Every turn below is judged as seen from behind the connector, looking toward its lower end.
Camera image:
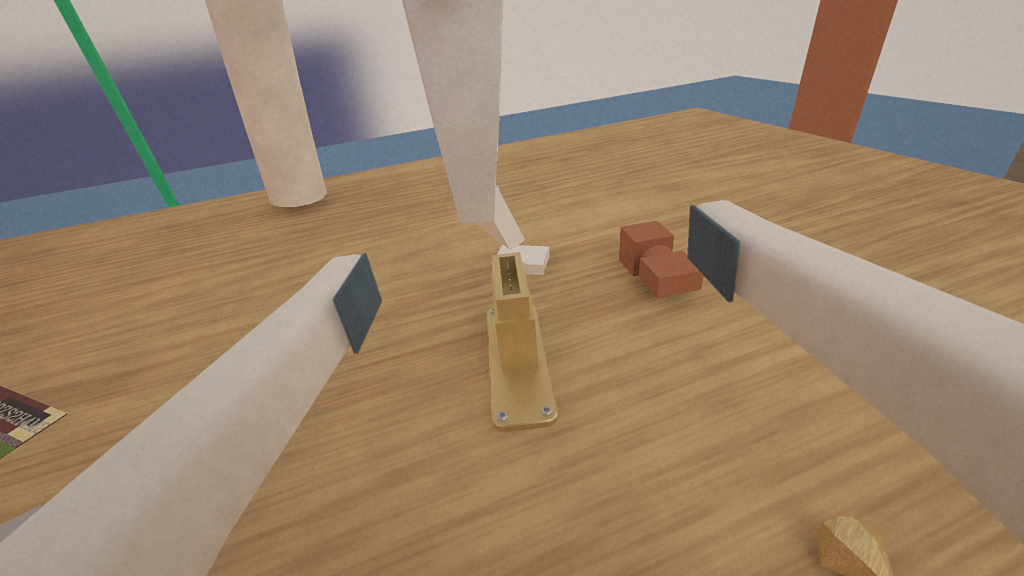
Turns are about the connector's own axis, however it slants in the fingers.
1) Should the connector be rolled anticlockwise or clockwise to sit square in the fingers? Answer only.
Clockwise
